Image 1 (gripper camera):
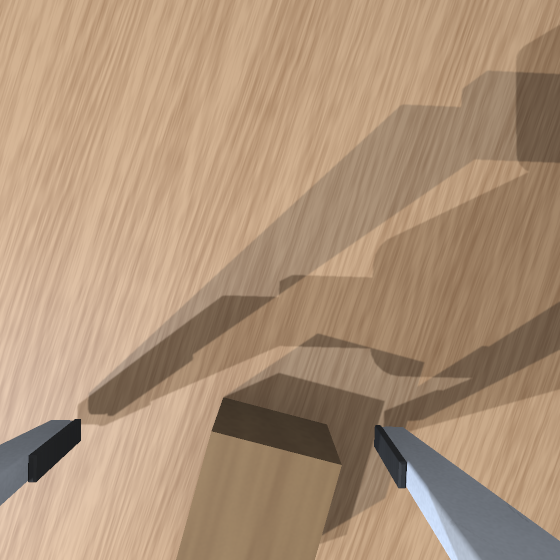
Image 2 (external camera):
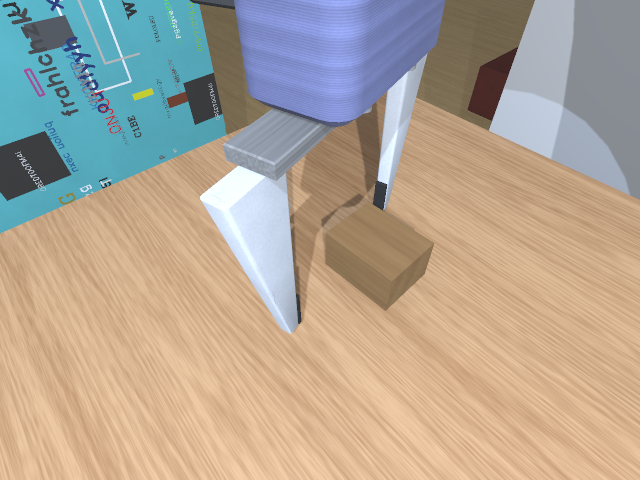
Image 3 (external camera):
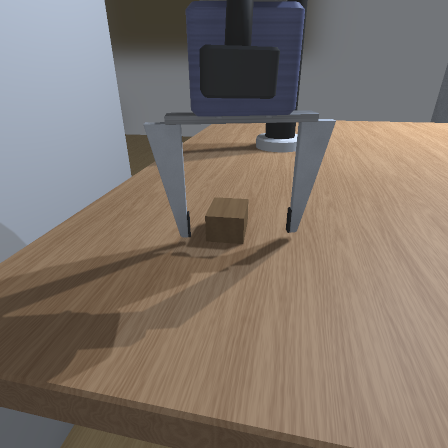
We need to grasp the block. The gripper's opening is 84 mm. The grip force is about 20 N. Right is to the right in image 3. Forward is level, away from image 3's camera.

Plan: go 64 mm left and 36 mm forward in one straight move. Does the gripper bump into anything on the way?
Yes.
